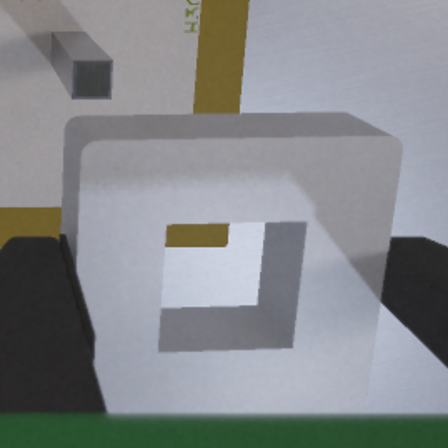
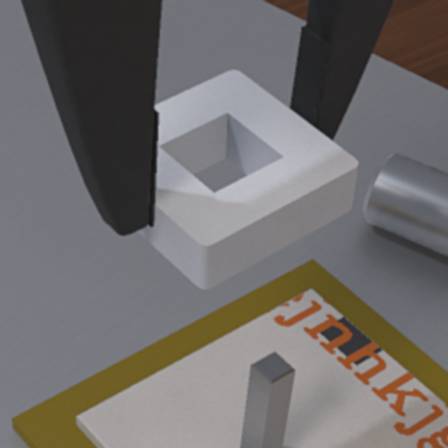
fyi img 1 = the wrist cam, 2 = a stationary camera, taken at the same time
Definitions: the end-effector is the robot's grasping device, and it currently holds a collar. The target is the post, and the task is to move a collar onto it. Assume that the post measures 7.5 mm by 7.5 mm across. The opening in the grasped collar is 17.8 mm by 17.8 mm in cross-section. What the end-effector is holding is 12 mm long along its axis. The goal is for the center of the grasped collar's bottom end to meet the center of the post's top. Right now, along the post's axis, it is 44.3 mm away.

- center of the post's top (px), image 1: (92, 80)
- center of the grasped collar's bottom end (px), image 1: (200, 249)
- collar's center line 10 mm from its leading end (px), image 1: (226, 282)
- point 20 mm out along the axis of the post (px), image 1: (113, 107)
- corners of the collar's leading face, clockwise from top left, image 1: (64, 115), (355, 110), (322, 370), (55, 379)
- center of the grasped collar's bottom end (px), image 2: (219, 196)
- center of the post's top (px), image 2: (273, 365)
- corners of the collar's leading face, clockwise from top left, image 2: (85, 184), (232, 113), (355, 209), (203, 293)
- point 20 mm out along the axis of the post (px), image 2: (282, 304)
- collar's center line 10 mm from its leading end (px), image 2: (220, 158)
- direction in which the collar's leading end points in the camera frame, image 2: [-0.01, 0.61, 0.79]
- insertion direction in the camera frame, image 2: [-0.04, 0.63, 0.77]
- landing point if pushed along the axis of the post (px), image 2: (207, 344)
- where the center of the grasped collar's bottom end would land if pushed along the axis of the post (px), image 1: (133, 153)
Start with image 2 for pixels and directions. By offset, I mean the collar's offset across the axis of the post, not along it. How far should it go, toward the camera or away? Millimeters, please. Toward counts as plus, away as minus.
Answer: +4.5 mm
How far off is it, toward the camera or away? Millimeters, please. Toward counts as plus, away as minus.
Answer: -4.5 mm
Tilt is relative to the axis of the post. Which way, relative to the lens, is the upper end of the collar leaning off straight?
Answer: Toward the lens
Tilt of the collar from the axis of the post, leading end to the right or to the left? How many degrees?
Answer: 1.8° right
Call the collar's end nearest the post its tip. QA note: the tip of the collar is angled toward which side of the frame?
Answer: Right
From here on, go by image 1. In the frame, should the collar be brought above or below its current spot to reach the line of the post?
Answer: Above
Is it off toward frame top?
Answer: No
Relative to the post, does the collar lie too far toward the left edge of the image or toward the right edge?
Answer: It lies too far toward the right edge.
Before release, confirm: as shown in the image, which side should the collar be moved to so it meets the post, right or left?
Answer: Left
